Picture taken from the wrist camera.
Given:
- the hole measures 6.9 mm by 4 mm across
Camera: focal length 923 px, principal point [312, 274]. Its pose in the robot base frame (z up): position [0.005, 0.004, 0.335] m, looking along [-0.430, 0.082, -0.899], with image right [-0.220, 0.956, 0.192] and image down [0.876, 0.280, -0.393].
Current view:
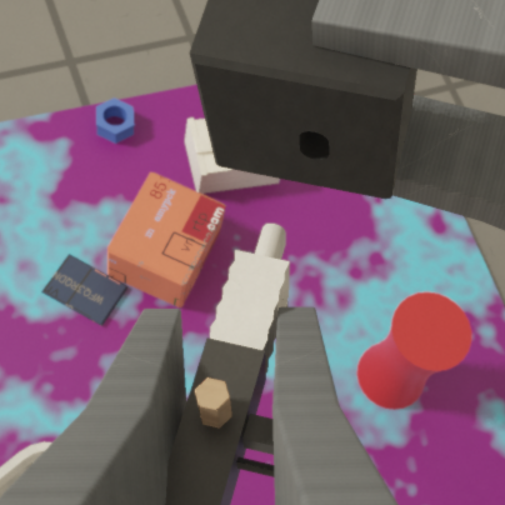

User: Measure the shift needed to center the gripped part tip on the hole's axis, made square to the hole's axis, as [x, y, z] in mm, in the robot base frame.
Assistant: [0.4, 1.6, 8.1]
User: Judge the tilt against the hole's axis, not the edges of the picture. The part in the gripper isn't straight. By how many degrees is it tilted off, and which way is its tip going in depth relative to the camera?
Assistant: 6°, tip away from the camera
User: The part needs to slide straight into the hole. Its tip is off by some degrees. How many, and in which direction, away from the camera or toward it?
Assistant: 6 degrees, away from the camera.
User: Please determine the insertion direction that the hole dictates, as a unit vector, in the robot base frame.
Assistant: [-1.00, 0.00, 0.05]
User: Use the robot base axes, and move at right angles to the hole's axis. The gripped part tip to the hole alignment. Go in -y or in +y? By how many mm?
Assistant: +y, 1.6 mm
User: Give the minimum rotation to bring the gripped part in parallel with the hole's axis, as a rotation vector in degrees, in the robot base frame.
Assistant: [0, 6, 1]
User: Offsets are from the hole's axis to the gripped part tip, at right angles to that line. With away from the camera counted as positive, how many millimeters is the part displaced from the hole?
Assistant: 8.0 mm
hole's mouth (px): [314, 146]
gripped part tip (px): [274, 235]
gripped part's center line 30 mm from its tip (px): [212, 443]
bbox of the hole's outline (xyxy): [299, 131, 329, 159]
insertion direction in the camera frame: [0.23, -0.90, 0.38]
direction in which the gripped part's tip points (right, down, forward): [0.23, -0.85, 0.48]
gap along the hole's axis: 10.3 mm
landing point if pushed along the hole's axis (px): [292, 170]
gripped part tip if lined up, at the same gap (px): [295, 214]
